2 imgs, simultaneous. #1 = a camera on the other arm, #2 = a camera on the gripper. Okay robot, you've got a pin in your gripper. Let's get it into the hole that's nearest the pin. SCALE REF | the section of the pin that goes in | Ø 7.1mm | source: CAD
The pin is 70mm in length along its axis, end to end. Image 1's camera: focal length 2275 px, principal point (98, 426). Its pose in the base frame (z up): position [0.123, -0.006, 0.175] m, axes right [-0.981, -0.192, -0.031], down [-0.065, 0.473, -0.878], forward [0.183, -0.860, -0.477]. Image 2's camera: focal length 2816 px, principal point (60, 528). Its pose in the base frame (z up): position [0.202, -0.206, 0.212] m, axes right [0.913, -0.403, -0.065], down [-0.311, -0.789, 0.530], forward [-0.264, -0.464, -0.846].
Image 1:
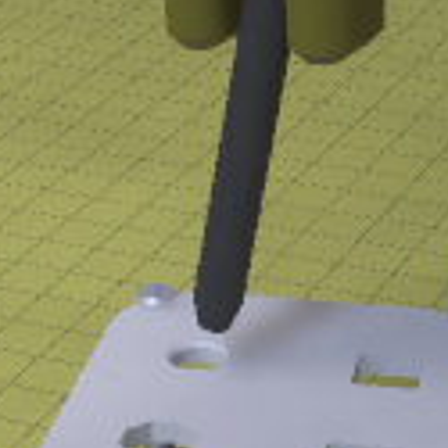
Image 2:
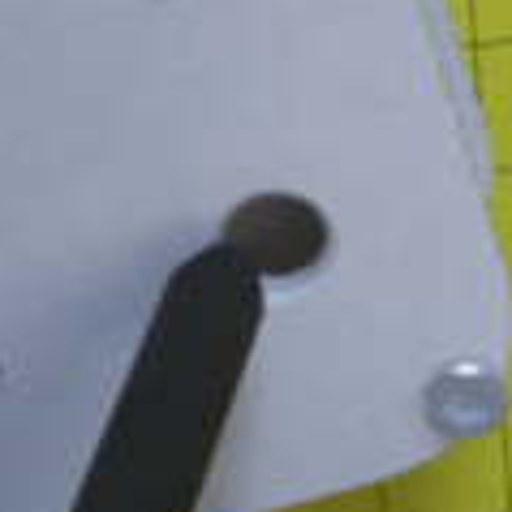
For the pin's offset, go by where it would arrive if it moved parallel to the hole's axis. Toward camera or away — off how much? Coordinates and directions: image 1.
3 mm toward the camera.
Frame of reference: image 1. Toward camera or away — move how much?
3 mm away from the camera.
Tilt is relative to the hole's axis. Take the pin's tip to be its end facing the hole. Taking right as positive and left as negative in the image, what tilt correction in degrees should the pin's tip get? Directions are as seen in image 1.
9°
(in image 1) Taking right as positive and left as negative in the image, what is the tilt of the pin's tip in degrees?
-9°
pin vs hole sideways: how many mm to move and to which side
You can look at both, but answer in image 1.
2 mm, left
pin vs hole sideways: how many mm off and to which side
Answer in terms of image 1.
2 mm, right
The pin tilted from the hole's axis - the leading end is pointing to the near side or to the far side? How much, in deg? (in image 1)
far side, 4°
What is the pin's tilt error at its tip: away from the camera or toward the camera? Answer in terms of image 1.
The tip is off by 4° away from the camera.
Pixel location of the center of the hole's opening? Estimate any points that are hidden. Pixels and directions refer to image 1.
(197, 355)
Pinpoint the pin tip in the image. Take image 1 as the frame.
(213, 324)
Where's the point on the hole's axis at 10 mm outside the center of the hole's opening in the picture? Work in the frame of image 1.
(197, 291)
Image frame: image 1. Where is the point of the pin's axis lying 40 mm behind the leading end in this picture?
(261, 58)
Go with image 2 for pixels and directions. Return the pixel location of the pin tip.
(226, 271)
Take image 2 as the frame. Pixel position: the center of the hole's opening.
(274, 248)
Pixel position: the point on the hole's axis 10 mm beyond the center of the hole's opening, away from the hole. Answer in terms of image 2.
(274, 313)
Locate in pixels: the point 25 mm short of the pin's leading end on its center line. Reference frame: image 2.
(152, 460)
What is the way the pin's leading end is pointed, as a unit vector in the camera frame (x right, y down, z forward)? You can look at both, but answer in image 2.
[0.23, -0.55, 0.81]
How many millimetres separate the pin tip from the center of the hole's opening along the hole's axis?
6 mm
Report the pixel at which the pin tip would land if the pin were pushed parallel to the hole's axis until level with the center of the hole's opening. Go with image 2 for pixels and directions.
(227, 232)
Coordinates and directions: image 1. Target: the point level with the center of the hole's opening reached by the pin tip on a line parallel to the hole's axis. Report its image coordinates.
(213, 364)
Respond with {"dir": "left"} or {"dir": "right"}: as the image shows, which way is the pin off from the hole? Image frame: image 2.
{"dir": "left"}
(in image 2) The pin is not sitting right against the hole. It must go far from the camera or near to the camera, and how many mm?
Far from the camera, by 1 mm.
